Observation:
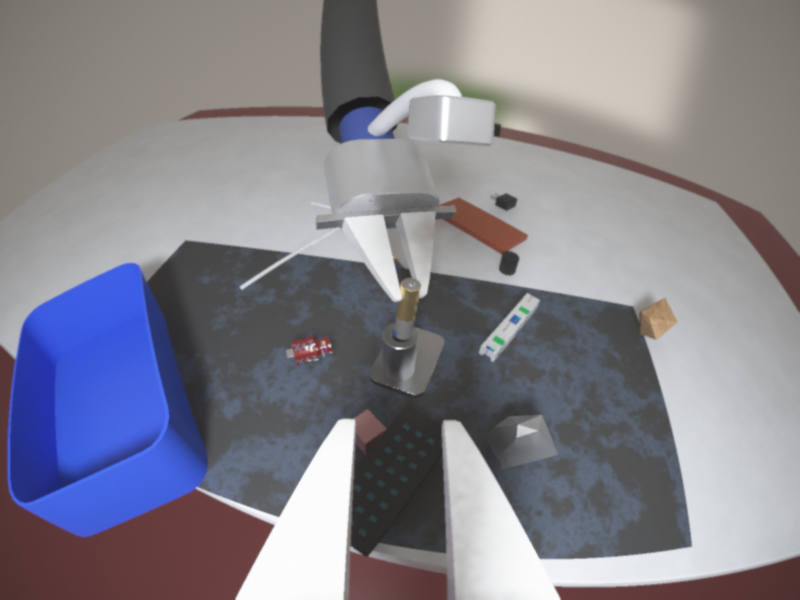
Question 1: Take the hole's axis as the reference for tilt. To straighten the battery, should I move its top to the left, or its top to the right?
Top to the left

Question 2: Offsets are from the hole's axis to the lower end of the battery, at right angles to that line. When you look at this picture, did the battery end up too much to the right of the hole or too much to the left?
right
